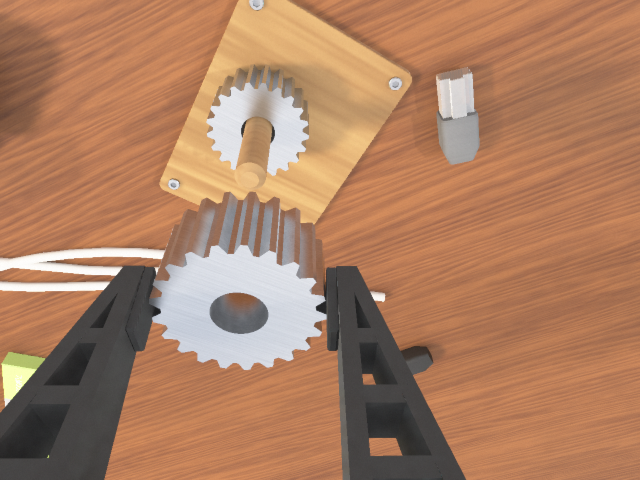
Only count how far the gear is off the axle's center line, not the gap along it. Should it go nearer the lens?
No
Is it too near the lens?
Yes
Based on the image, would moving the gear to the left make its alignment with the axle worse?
No
